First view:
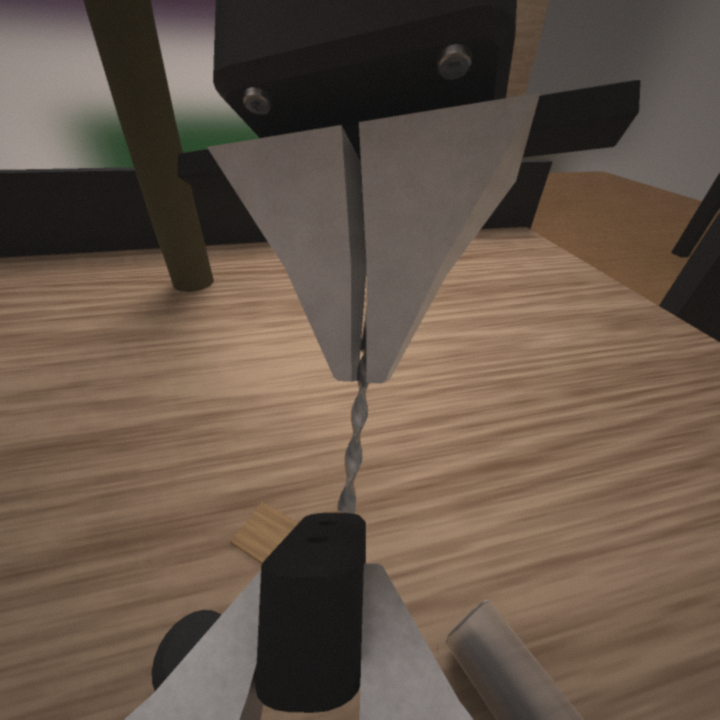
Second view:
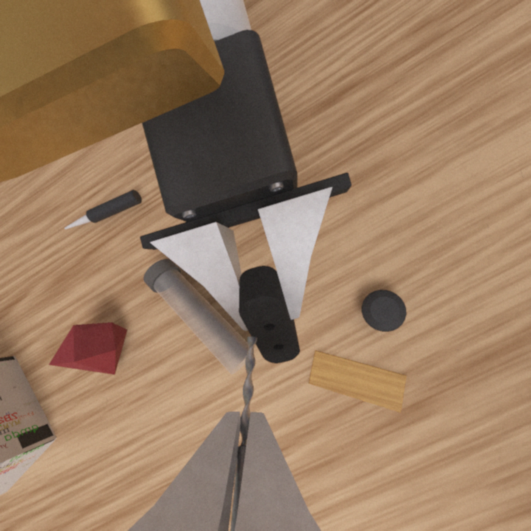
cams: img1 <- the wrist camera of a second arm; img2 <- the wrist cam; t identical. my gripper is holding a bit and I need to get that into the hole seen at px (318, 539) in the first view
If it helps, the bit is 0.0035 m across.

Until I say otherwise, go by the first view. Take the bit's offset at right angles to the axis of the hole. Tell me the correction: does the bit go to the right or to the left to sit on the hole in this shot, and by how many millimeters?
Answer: To the left, 5 millimeters
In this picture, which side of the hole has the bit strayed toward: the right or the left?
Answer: It has strayed toward the right.
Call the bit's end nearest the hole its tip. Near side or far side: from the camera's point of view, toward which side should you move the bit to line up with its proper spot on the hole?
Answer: Far side
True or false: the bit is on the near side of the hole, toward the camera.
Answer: True
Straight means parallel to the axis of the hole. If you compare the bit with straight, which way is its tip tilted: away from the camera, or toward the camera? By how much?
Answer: Toward the camera, 5.7 degrees
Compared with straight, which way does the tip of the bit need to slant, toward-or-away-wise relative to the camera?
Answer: Away from the camera
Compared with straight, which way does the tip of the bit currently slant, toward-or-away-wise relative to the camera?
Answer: Toward the camera
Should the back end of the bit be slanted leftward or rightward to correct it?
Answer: It should be slanted leftward.
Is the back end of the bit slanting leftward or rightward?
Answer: It slants rightward.
